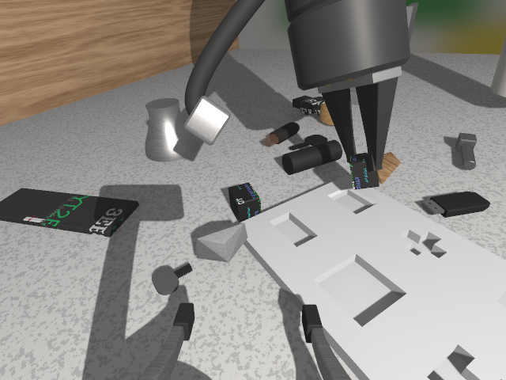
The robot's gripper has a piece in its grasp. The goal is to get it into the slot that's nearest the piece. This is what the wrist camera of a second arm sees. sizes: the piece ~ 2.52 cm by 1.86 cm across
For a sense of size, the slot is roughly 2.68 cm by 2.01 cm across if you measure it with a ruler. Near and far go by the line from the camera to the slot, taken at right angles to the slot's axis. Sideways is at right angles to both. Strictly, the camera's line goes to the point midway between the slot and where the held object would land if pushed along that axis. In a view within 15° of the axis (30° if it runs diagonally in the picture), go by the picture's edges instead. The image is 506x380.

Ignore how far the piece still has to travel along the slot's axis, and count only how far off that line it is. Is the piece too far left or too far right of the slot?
right
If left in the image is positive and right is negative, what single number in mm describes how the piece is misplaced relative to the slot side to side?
-7.8 mm
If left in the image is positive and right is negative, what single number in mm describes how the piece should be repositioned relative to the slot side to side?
+7.8 mm
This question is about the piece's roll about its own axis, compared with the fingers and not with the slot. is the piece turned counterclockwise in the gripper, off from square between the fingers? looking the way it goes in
no
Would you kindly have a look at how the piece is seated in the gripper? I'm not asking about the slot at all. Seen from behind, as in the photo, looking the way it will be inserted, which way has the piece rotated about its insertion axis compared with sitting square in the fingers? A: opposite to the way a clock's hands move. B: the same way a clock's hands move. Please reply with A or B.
B
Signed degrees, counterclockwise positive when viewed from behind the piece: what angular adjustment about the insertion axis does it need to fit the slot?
+46.3
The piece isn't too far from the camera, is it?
Yes, it is.
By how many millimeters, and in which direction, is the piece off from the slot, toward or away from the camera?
9.2 mm away from the camera
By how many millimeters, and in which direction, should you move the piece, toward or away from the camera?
9.2 mm toward the camera
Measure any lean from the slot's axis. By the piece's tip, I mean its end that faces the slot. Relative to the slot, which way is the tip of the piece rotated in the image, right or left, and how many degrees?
Right, 16.4 degrees
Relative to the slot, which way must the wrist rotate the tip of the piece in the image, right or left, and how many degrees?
Left, 16.4 degrees
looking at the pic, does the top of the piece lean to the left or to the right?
left
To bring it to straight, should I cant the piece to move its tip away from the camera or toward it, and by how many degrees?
Tip away from the camera, 12.0°
